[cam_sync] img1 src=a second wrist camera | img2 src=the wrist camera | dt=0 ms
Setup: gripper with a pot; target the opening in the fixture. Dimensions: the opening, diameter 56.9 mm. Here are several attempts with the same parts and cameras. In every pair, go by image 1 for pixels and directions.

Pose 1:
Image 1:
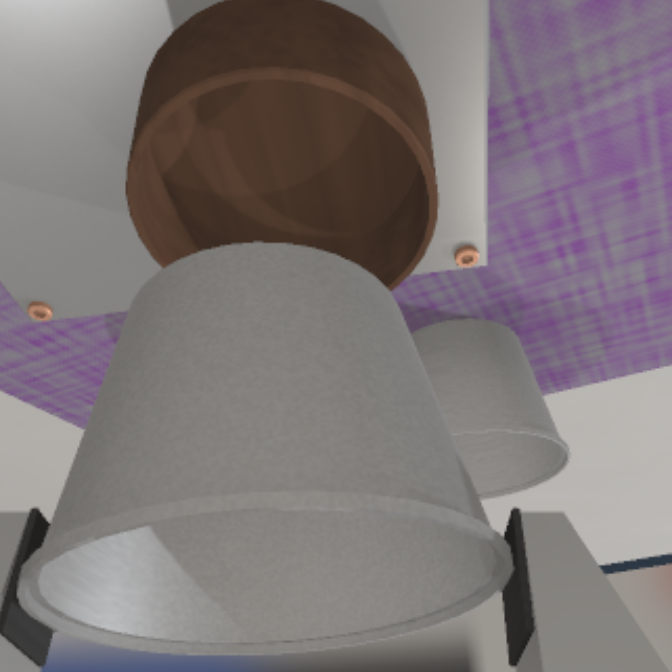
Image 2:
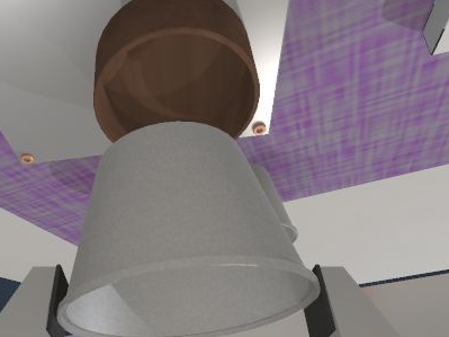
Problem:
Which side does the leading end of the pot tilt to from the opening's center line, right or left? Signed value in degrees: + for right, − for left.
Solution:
-3.3

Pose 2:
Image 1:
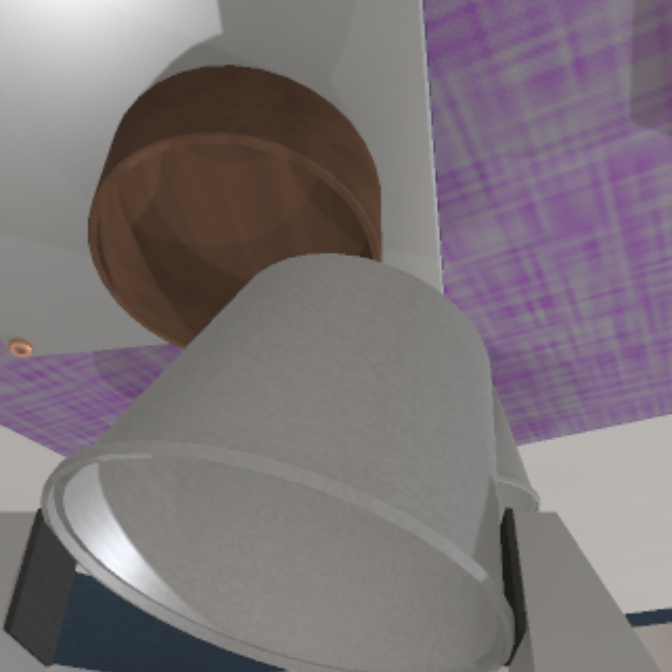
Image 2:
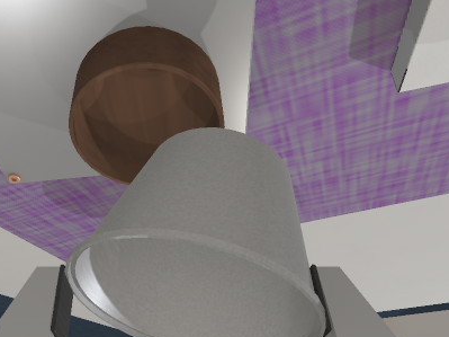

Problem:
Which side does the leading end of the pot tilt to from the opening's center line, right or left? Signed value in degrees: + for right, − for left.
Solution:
14.5

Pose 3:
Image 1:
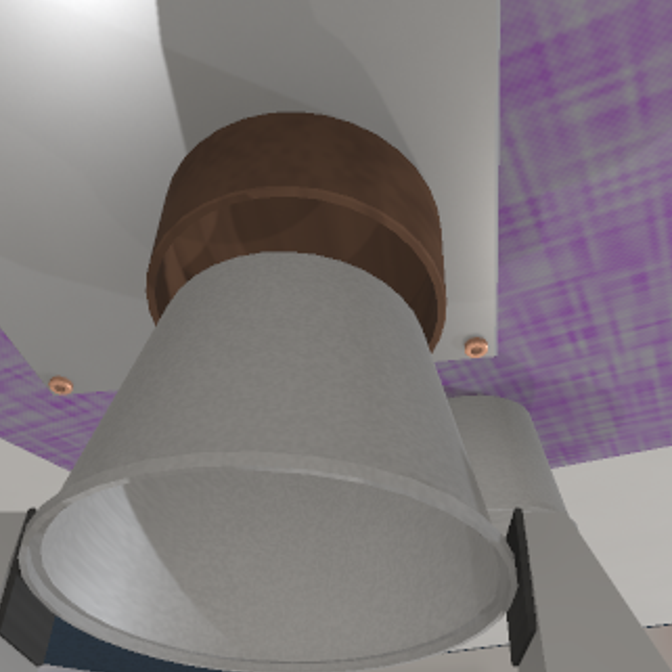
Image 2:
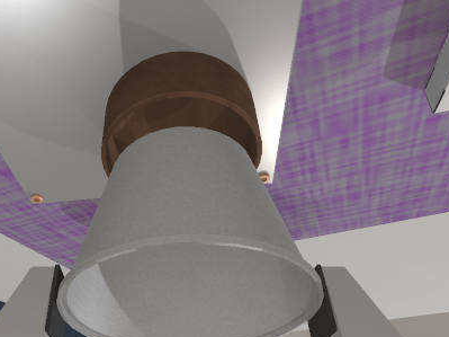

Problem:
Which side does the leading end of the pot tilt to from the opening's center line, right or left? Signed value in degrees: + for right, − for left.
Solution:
0.0

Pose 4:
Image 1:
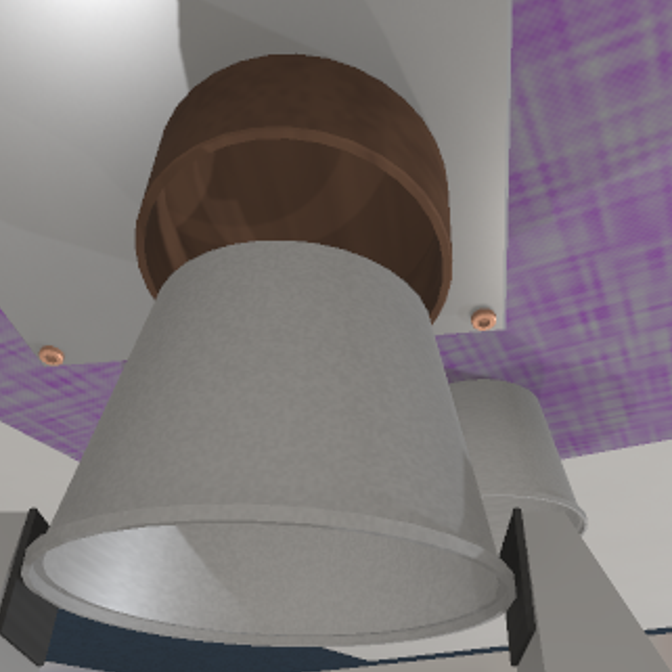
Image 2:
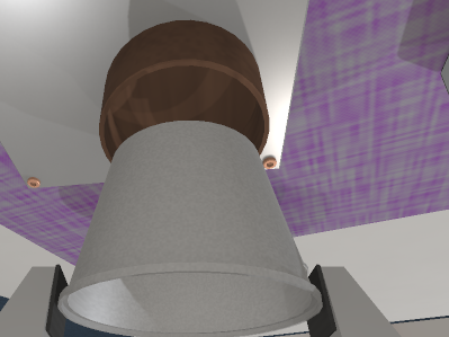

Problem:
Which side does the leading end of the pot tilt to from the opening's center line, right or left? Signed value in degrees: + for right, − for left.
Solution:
-1.8
